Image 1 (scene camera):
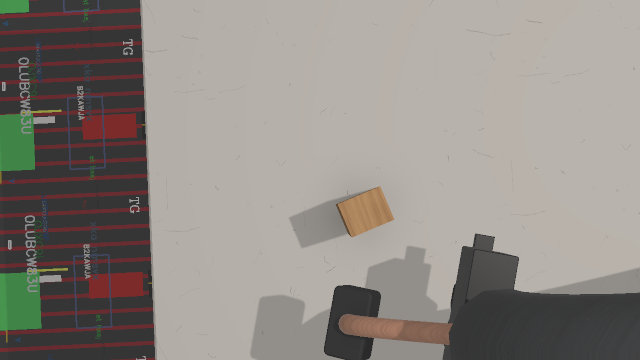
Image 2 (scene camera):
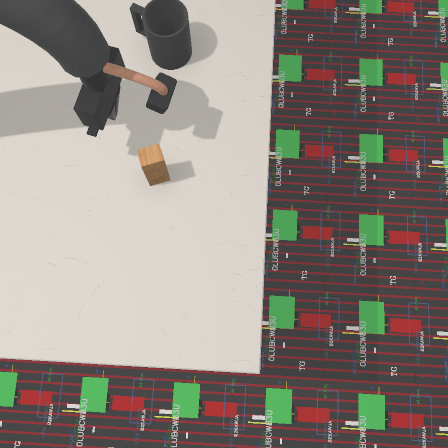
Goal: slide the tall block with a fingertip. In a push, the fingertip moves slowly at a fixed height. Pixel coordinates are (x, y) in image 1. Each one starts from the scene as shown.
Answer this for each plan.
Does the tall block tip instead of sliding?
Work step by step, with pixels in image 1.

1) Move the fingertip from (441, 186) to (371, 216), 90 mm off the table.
Center of mass: (363, 211)
The push is 90 mm up, and the edge of the base is 18 mm past the center of mass.
Tipping takes table friction over about 0.2, and most tables have more.
Answer: Yes.

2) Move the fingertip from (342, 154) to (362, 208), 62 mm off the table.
Center of mass: (363, 211)
The push is 62 mm up, and the edge of the base is 14 mm past the center of mass.
Tipping takes table friction over about 0.2, and most tables have more.
Answer: Yes.
